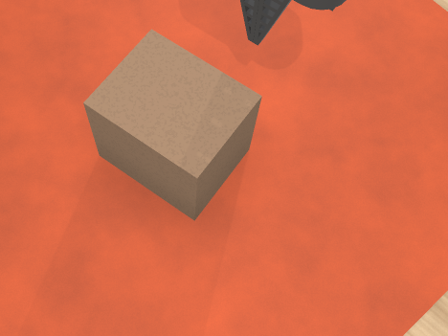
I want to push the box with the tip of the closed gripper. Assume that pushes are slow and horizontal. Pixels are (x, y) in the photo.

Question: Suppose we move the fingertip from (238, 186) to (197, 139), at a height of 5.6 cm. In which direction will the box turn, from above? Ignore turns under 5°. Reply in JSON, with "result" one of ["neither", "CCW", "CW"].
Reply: {"result": "neither"}
